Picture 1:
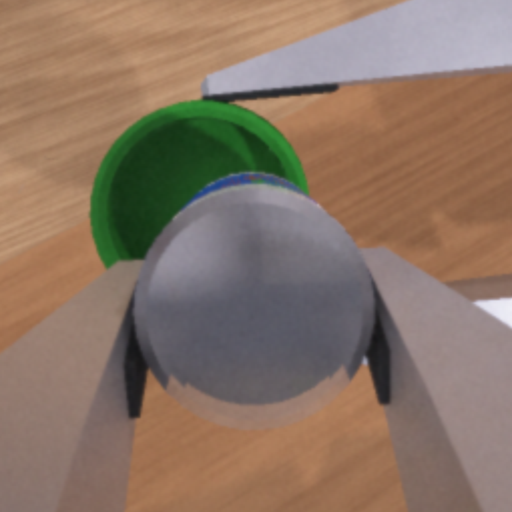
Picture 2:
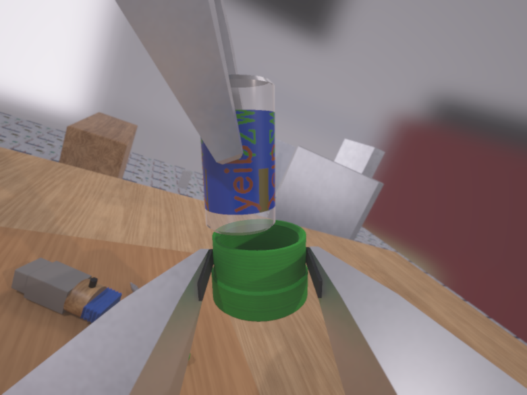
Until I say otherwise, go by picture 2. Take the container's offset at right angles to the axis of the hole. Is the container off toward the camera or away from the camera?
toward the camera
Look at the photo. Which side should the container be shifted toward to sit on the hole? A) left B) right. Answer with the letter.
B
